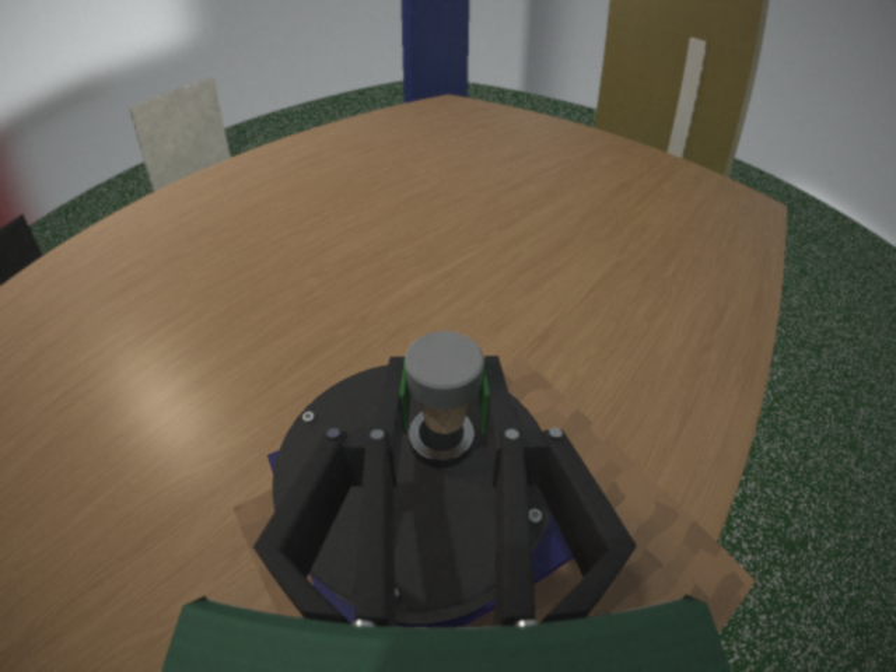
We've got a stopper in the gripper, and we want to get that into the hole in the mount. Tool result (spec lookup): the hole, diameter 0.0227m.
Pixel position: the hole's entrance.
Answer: (441, 431)
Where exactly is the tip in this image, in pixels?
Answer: (444, 416)
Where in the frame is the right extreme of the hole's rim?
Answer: (464, 431)
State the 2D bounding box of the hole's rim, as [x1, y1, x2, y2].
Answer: [418, 413, 464, 451]
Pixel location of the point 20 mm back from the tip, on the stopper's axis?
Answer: (444, 390)
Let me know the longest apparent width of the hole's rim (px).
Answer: 46
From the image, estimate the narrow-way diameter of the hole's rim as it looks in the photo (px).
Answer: 38
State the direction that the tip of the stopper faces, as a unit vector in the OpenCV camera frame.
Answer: [-0.01, 0.72, 0.69]
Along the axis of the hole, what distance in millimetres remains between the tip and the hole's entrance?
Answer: 12.9 mm
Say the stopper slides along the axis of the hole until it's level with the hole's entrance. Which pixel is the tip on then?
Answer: (444, 431)
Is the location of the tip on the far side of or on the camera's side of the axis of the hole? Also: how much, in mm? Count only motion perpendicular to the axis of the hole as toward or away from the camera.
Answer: 0.1 mm to the far side
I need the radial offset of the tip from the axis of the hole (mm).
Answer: 1.6
